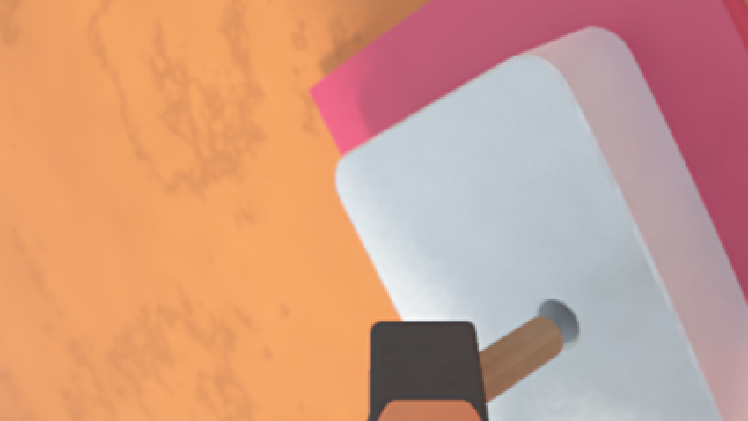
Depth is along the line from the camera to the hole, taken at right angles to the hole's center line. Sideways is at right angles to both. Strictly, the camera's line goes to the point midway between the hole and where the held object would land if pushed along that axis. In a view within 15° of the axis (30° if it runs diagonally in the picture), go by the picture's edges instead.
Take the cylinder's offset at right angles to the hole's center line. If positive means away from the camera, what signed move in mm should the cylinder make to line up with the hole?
+4 mm
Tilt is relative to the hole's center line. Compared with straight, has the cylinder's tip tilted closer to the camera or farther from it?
Closer to the camera.
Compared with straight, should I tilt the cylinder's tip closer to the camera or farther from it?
Farther from the camera.
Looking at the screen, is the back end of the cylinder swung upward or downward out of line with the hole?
upward
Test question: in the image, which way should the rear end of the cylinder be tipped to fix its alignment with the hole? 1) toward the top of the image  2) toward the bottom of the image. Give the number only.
2
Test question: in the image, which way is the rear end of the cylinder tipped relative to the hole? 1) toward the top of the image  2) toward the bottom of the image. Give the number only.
1
